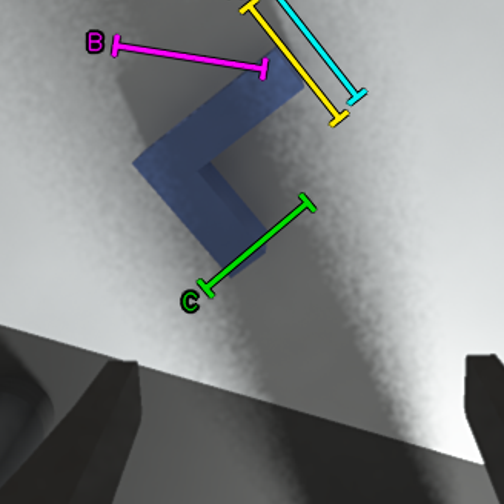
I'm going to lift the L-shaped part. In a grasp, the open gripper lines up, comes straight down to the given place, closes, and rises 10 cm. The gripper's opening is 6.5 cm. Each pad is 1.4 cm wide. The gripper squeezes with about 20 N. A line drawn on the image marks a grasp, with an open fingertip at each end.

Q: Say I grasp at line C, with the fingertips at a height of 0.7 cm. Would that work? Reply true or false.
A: true
